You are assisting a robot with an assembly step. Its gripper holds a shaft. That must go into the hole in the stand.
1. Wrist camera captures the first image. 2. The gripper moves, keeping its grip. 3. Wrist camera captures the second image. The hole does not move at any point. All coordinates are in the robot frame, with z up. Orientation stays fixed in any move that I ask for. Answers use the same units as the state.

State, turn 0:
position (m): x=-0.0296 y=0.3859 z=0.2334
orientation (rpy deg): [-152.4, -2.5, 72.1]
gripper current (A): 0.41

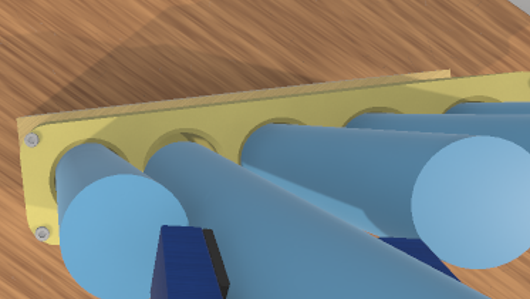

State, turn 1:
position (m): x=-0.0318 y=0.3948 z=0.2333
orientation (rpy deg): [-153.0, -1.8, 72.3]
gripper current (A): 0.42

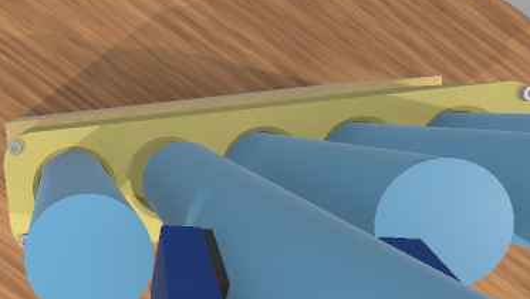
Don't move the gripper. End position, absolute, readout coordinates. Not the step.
x=-0.0318 y=0.3948 z=0.2333
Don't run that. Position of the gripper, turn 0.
x=-0.0296 y=0.3859 z=0.2334
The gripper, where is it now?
x=-0.0318 y=0.3948 z=0.2333
